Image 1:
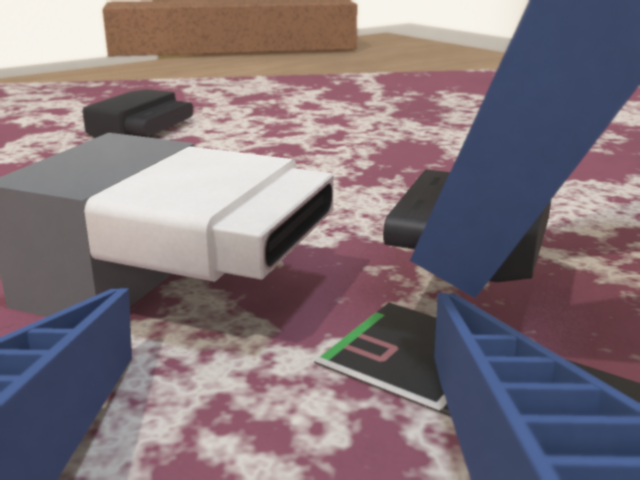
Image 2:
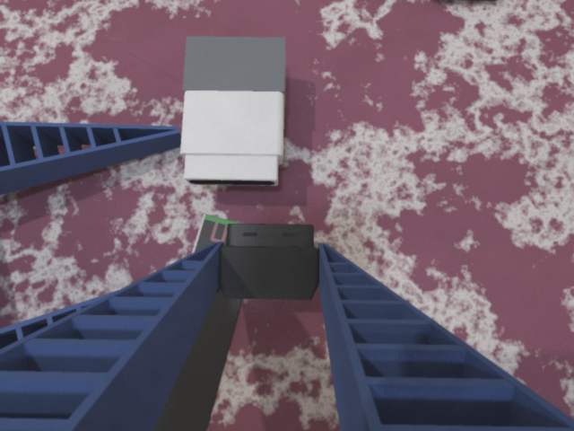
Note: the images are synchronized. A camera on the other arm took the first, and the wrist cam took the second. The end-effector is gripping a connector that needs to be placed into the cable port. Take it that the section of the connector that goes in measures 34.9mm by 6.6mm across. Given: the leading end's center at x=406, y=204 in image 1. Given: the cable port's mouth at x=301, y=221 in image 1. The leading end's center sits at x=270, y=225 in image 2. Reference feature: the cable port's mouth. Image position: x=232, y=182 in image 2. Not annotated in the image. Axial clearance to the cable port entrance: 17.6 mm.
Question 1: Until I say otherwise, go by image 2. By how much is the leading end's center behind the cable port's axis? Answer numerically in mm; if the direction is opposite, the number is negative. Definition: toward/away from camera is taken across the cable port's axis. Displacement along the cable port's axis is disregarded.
-2.5

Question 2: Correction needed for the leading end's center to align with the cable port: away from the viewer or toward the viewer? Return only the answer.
away

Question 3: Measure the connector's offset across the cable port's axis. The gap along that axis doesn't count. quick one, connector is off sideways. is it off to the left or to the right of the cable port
to the right

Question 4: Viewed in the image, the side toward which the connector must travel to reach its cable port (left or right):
Left

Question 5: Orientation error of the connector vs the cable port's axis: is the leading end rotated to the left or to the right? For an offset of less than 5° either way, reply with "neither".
neither
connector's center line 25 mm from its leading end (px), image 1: x=524, y=220
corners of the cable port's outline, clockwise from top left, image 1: x=264, y=238, x=332, y=179, x=331, y=208, x=265, y=272
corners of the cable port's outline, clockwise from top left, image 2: x=187, y=179, x=273, y=180, x=274, y=185, x=192, y=184
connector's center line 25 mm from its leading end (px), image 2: x=269, y=288
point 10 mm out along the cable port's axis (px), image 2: x=231, y=206
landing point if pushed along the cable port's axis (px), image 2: x=271, y=182
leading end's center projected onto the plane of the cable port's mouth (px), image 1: x=330, y=193
